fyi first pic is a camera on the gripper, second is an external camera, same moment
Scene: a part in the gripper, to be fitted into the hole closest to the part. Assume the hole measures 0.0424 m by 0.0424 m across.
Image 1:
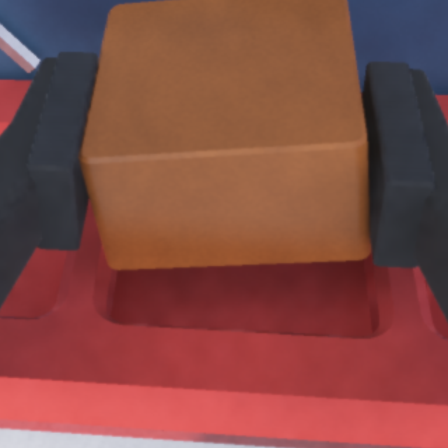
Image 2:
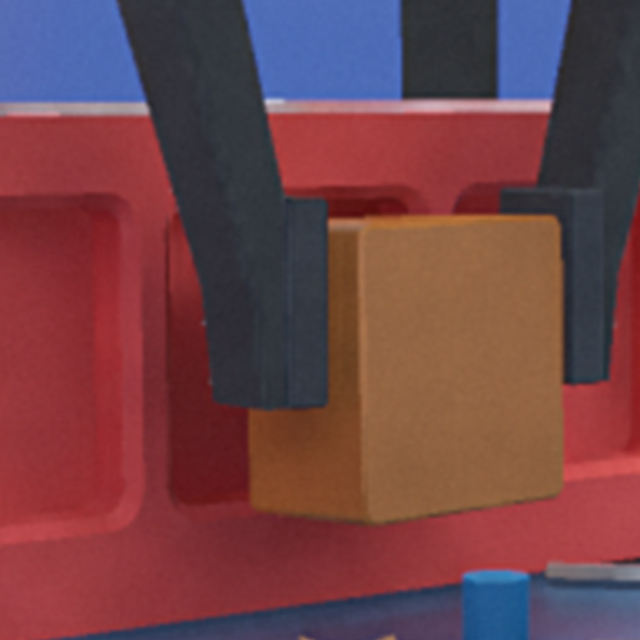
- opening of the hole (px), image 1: (242, 220)
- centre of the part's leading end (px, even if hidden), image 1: (237, 175)
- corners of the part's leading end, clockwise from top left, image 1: (134, 108), (347, 93), (368, 259), (110, 269)
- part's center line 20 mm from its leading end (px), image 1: (223, 79)
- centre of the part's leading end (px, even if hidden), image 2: (349, 359)
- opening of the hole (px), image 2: (303, 349)
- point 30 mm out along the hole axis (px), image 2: (432, 364)
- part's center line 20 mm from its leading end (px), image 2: (452, 366)
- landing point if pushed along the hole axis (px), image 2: (309, 354)
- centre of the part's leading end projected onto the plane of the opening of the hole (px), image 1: (236, 216)
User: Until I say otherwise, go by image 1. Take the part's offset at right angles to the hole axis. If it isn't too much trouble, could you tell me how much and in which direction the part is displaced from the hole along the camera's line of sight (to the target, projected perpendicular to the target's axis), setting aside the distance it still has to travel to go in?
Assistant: 0.8 mm away from the camera
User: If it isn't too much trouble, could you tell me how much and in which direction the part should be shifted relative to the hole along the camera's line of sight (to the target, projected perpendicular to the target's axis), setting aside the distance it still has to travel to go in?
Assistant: 0.8 mm toward the camera
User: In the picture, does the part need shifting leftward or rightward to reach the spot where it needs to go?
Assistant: It needs shifting rightward.
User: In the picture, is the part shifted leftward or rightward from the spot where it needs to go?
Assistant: It's shifted leftward.
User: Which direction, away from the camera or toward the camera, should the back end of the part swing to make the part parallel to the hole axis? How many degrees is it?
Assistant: away, 1°
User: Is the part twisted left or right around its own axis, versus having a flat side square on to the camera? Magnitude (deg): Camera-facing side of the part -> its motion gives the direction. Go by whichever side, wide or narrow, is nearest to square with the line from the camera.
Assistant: left, 6°
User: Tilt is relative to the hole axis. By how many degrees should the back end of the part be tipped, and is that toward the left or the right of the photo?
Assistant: 8°, toward the right.
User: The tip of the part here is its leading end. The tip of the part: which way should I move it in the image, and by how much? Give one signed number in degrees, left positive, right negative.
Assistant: 8°
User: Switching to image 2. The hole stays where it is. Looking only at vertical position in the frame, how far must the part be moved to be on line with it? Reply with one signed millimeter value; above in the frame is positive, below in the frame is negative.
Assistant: +0.6 mm
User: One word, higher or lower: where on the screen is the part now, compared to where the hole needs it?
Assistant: lower
